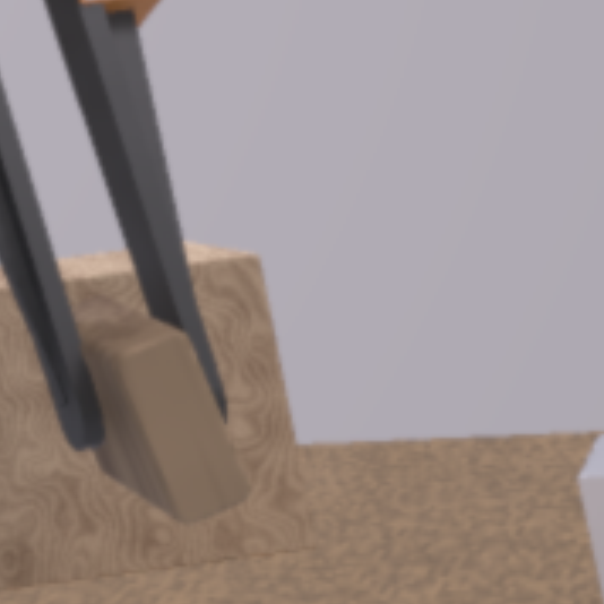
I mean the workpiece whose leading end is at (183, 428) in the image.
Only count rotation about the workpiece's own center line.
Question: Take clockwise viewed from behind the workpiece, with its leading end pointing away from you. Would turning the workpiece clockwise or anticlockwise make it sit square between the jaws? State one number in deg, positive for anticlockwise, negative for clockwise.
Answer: 15
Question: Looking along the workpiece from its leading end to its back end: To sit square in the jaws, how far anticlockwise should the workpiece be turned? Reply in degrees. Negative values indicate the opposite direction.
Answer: -15
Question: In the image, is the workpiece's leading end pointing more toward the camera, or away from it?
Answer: Toward
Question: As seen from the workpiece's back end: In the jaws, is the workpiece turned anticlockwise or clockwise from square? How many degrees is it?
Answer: Clockwise, 15°
